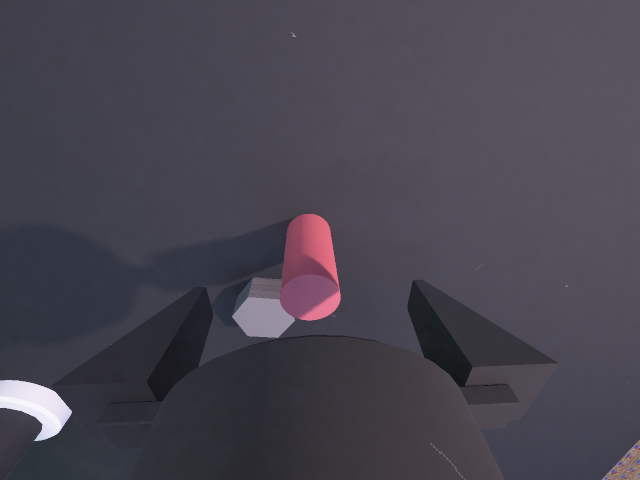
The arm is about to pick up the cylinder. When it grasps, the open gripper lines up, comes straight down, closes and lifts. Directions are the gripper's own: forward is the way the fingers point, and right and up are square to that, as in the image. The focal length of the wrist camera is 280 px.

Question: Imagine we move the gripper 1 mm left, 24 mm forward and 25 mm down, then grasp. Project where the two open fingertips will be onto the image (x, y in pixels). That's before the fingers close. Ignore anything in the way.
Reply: (230, 304) and (388, 298)

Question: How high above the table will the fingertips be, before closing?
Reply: 79 mm

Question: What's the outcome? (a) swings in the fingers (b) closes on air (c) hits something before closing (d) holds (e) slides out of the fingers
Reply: b

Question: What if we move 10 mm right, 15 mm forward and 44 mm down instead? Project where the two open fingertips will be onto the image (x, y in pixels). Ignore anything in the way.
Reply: (252, 340) and (406, 334)

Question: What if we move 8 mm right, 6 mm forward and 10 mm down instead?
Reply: (235, 306) and (419, 299)

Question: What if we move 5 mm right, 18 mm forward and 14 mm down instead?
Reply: (236, 296) and (404, 291)

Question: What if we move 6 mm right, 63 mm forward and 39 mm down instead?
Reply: (255, 279) and (380, 275)
